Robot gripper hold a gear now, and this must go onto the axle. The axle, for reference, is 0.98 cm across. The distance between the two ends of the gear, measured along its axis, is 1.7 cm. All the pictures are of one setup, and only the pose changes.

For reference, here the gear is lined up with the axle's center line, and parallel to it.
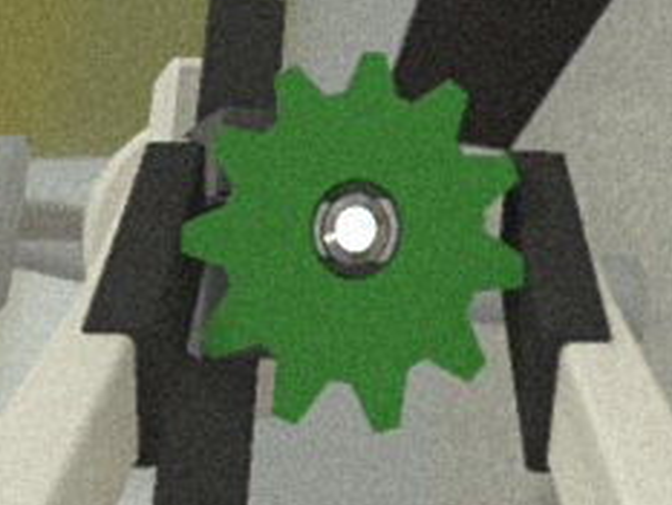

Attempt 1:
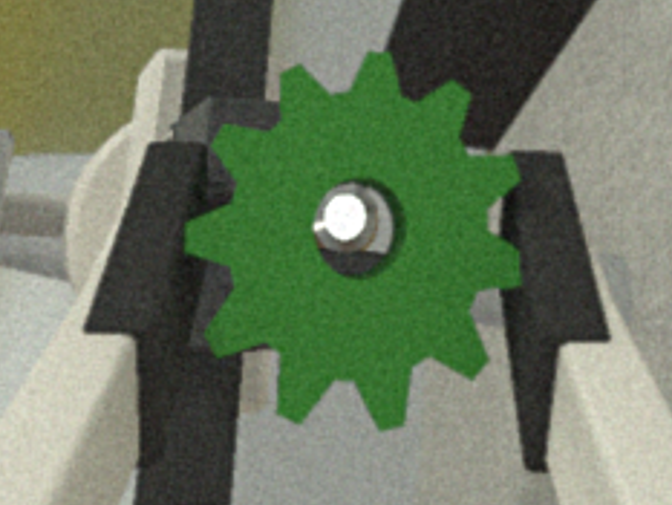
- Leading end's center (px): [351, 228]

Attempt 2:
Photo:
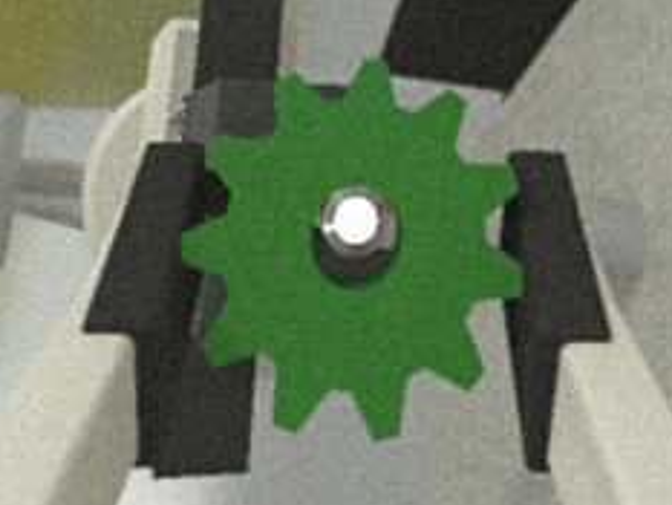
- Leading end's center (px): [355, 229]

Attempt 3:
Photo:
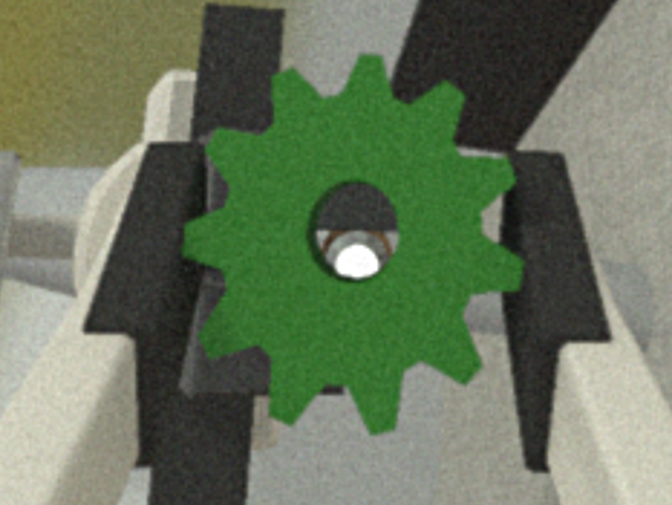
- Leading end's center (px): [358, 228]

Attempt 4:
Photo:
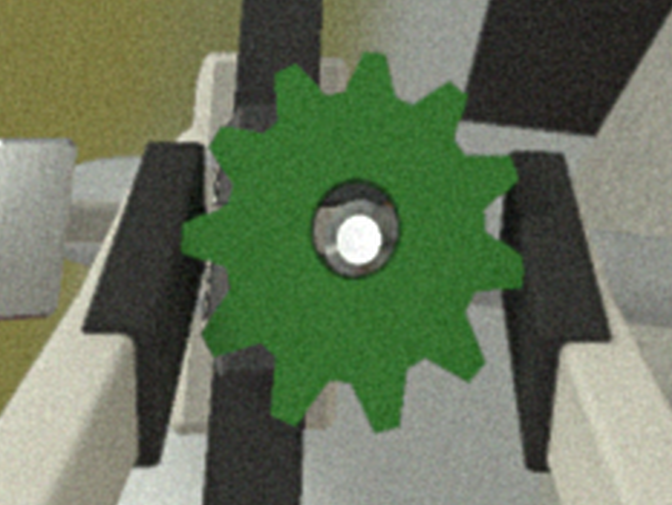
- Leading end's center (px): [355, 228]

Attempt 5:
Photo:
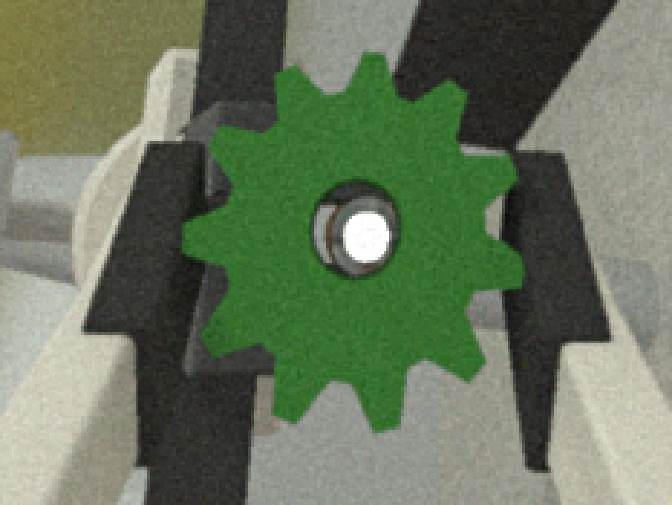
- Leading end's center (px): [355, 228]

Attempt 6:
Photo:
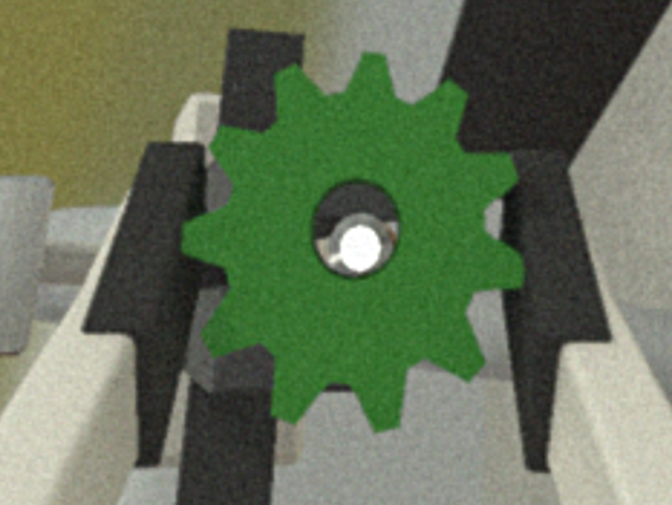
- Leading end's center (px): [355, 228]

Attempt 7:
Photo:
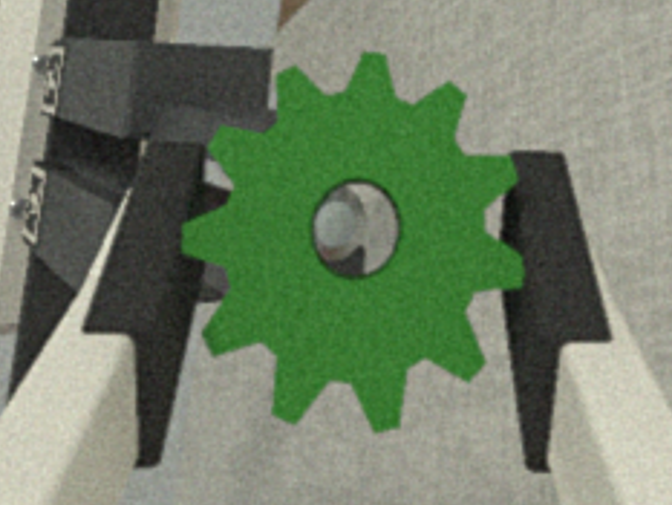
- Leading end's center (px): [355, 228]
